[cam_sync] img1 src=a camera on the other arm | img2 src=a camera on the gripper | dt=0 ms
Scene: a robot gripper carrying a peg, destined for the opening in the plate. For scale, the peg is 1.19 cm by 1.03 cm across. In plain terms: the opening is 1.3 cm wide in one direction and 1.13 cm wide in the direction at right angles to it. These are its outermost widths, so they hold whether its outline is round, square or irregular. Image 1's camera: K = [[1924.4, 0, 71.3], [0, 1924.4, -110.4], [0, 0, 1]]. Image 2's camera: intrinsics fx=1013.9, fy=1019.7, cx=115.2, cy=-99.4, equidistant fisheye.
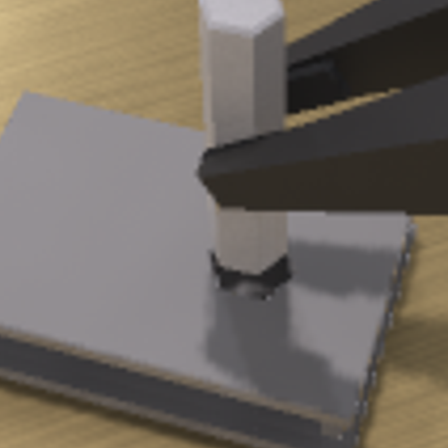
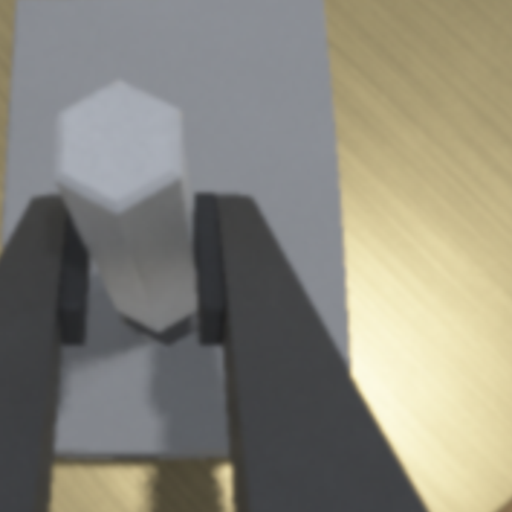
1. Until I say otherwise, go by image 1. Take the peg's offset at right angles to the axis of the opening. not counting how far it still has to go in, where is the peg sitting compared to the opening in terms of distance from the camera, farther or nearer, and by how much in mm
nearer, 0.9 mm

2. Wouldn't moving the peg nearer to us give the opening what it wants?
No

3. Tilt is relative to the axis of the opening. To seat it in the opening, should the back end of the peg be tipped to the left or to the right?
right

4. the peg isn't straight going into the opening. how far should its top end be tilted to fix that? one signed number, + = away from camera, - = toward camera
+2°

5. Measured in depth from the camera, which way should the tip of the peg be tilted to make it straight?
Toward the camera

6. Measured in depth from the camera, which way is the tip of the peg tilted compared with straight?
Away from the camera

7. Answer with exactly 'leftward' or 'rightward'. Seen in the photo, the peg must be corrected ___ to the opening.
rightward

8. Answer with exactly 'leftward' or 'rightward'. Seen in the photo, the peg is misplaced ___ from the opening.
leftward
